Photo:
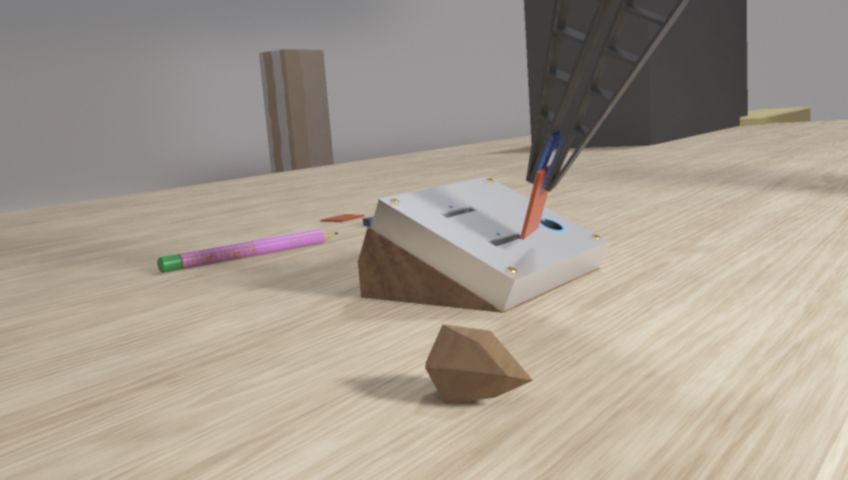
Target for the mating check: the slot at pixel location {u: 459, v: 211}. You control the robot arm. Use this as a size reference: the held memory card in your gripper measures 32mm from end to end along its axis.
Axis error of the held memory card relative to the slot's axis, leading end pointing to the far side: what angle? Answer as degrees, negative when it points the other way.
-3
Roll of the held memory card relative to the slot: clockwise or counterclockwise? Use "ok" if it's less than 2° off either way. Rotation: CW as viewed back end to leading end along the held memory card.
counterclockwise
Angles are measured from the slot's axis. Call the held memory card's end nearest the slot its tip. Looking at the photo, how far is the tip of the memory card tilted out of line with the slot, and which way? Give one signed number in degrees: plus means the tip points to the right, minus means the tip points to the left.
5°
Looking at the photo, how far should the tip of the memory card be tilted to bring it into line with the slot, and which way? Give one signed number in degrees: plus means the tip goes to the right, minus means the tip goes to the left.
-5°
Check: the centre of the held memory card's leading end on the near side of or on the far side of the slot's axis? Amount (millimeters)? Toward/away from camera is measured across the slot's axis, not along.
17.3 mm to the near side
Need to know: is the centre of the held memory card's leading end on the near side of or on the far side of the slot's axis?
near side
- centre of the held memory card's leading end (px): (529, 233)
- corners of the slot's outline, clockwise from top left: (440, 213), (470, 206), (476, 209), (446, 217)
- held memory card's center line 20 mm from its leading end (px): (539, 193)
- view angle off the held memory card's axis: 72°
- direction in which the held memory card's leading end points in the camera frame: [-0.20, 0.92, 0.34]
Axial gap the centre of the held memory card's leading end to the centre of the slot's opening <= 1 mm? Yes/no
no
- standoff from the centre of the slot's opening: 7.9 mm
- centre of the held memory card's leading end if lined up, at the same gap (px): (463, 197)
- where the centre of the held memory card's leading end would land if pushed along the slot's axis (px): (523, 248)
